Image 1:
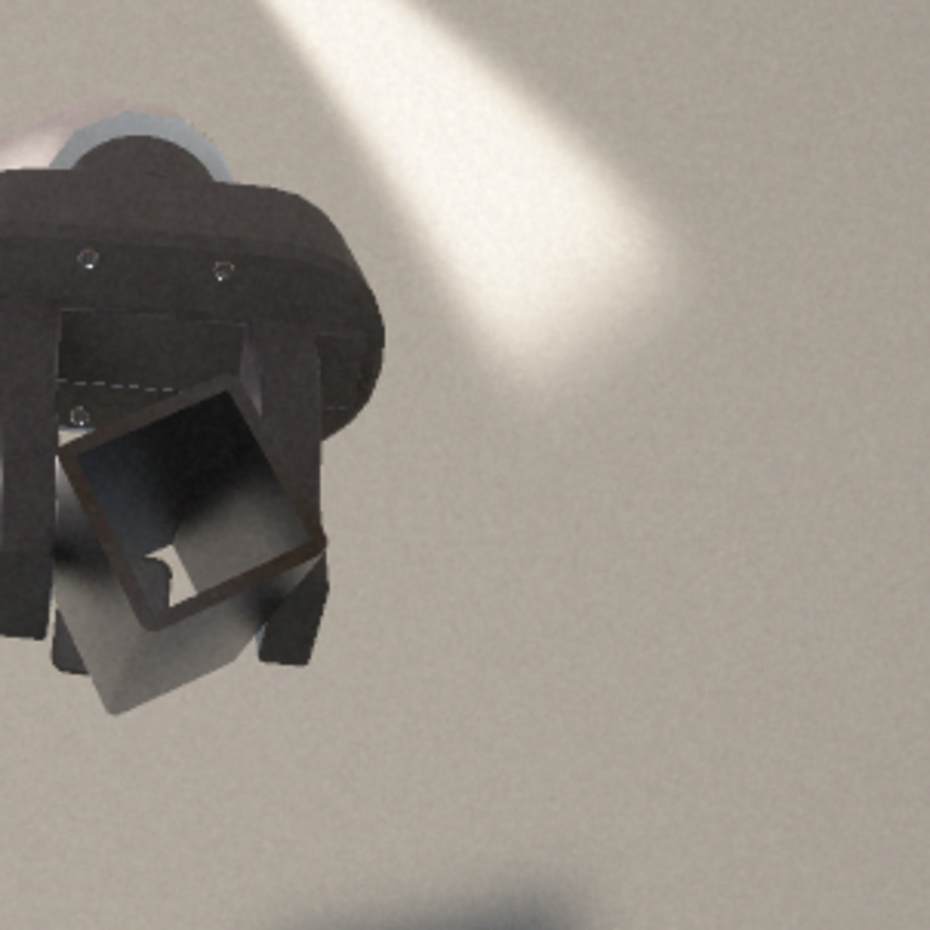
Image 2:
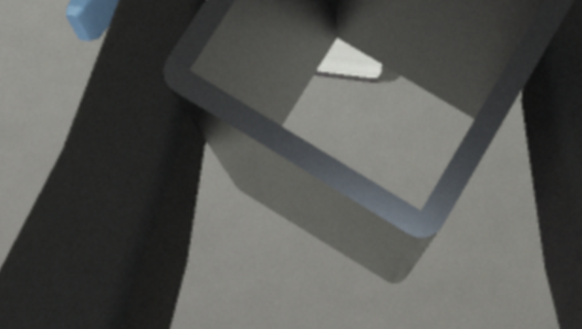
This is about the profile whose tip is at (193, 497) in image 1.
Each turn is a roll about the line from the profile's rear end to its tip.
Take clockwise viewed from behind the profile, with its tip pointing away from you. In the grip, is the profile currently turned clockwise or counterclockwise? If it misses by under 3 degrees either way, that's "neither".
Clockwise

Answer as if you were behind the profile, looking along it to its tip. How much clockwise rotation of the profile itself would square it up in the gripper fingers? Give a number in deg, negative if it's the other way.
-30

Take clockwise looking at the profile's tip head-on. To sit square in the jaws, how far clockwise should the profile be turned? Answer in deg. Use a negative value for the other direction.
30

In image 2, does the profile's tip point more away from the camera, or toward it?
Away
